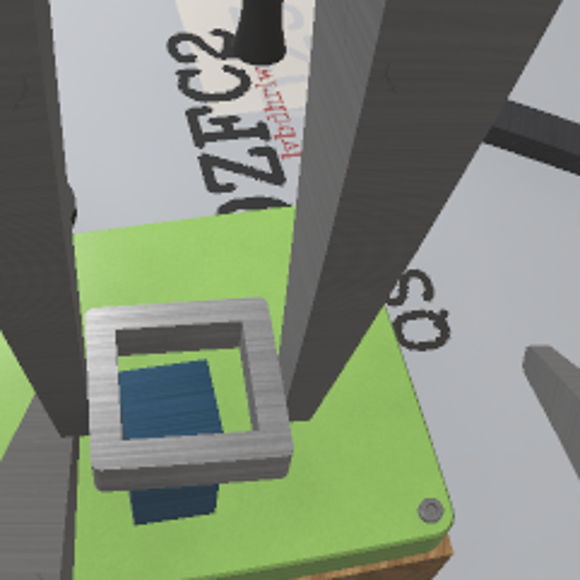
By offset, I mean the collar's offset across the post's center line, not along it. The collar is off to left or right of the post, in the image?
Right
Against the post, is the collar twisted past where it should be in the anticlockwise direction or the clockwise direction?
clockwise
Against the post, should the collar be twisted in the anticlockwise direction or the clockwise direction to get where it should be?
anticlockwise
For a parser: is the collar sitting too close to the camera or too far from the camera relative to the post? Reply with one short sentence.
It is too close to the camera.
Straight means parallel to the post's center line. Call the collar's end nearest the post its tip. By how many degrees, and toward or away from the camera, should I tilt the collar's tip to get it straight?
3 degrees, away from the camera.
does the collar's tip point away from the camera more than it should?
no
